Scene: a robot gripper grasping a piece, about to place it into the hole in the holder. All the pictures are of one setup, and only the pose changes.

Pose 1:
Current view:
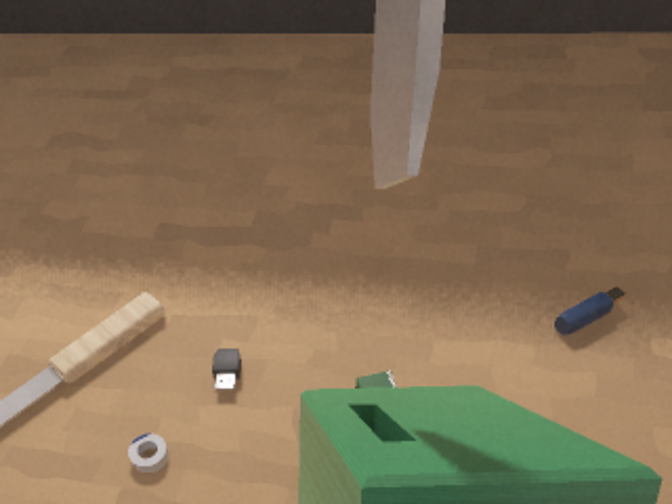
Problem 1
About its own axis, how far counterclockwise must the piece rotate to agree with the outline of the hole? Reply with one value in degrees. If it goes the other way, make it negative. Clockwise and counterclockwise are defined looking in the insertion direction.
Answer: 0
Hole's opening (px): [378, 420]
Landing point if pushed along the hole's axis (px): [378, 420]
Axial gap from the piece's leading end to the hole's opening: 26 mm

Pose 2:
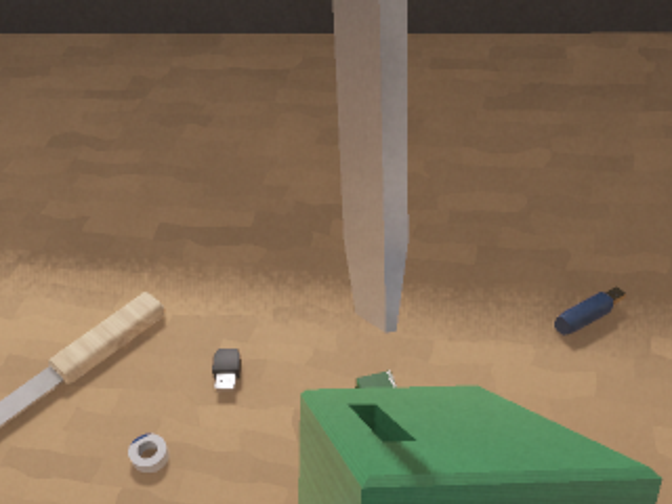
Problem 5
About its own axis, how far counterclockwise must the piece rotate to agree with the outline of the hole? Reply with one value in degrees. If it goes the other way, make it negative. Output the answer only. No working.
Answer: -1
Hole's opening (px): [378, 420]
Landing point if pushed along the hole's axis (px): [367, 431]
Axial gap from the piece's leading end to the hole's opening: 12 mm

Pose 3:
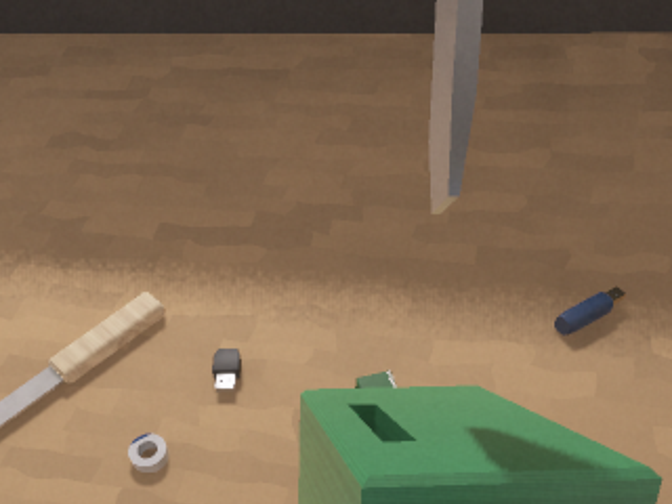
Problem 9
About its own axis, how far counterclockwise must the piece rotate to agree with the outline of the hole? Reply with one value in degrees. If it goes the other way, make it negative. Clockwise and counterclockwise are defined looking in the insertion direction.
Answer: 12
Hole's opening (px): [378, 420]
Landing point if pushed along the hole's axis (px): [423, 419]
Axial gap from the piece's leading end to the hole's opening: 23 mm

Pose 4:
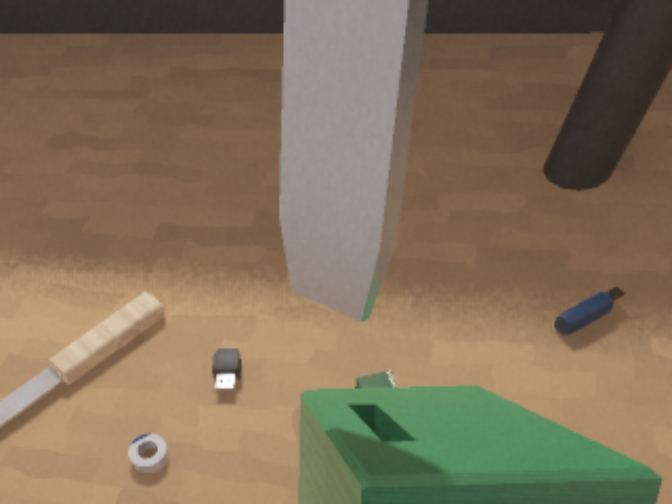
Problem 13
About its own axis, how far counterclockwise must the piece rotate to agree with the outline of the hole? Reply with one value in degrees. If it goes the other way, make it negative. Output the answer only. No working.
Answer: -29
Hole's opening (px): [378, 420]
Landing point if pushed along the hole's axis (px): [323, 419]
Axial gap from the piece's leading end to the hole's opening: 13 mm
